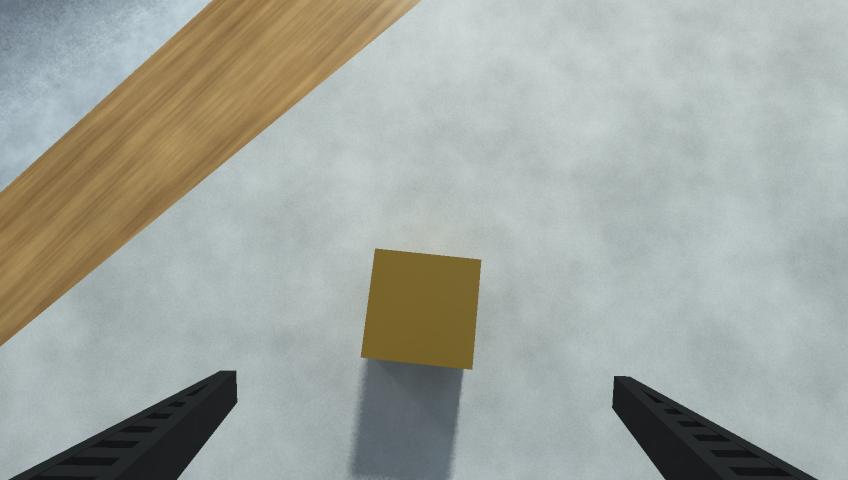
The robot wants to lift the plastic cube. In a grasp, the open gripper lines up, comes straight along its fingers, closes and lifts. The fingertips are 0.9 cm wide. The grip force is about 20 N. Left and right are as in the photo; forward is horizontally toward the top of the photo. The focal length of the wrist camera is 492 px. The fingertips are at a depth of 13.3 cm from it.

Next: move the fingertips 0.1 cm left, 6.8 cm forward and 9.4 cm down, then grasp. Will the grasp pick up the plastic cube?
No.

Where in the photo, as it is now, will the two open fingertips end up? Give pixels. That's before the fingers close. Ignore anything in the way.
(318, 229) and (526, 231)

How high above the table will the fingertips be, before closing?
2.4 cm
